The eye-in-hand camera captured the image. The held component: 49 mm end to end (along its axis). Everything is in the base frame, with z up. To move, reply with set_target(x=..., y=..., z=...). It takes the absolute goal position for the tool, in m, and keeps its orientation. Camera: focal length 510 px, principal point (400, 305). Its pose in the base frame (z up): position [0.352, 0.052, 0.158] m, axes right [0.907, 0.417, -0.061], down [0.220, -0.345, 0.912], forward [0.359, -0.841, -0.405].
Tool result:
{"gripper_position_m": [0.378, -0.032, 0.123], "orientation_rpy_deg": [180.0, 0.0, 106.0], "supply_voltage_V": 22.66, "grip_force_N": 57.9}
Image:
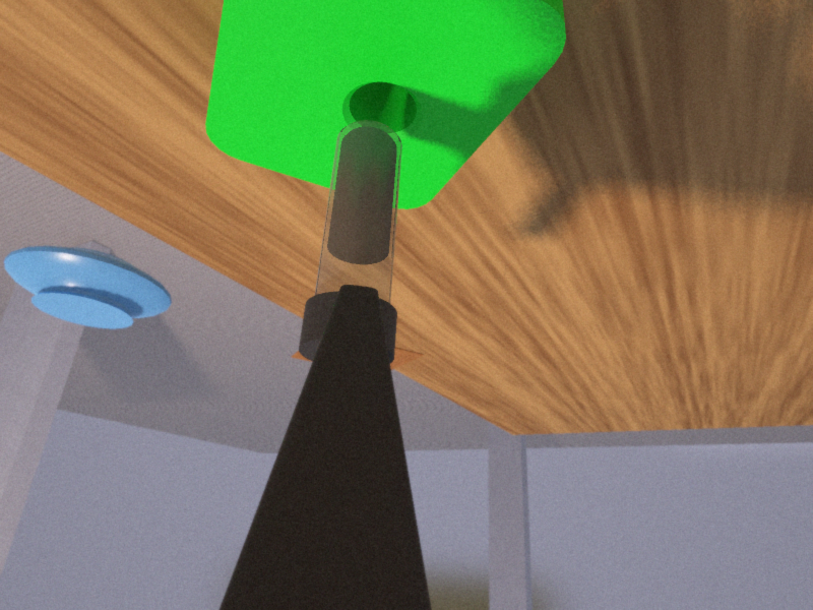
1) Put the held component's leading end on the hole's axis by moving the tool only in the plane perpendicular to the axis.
set_target(x=0.381, y=-0.034, z=0.123)
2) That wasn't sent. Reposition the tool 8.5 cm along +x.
set_target(x=0.463, y=-0.032, z=0.123)
